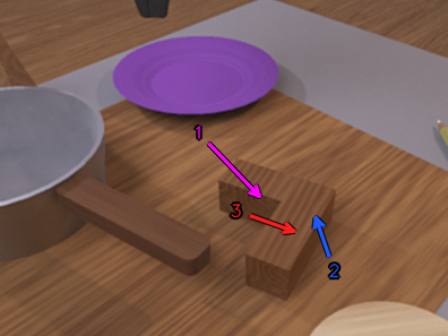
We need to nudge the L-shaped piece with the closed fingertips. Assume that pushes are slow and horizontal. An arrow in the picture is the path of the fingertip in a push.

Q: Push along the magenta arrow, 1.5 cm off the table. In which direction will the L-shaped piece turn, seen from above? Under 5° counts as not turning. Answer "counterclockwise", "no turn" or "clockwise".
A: no turn
